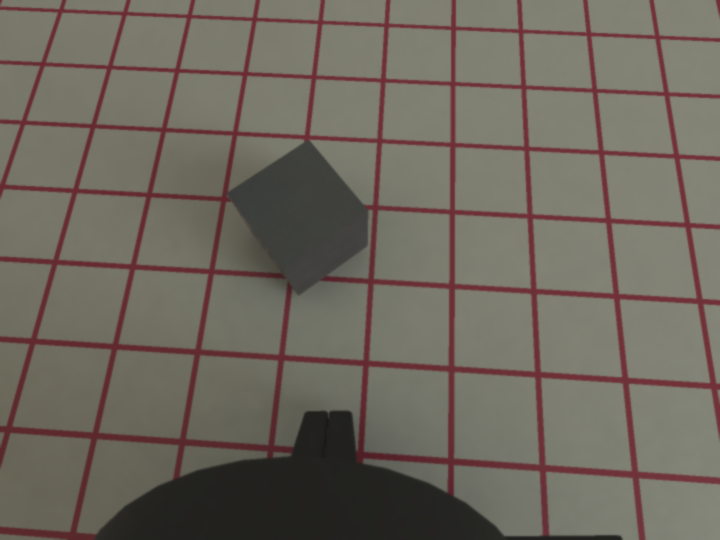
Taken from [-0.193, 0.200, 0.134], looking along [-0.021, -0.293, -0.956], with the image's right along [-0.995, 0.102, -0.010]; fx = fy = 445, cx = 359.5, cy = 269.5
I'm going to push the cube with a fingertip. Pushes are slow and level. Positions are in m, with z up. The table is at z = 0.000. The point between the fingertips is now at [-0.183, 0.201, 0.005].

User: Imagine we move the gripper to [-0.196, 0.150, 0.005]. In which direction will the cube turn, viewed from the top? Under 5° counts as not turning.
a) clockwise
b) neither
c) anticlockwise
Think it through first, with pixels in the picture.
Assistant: The push goes from [328, 415] to [358, 238].
In the picture, it goes mostly up.
The center of mass is at [303, 222]. Projected to the push's height, it's at [307, 233].
The push's line passes right of the center of mass.
Pushing up, right of the center of mass, turns it counterclockwise.
Answer: c
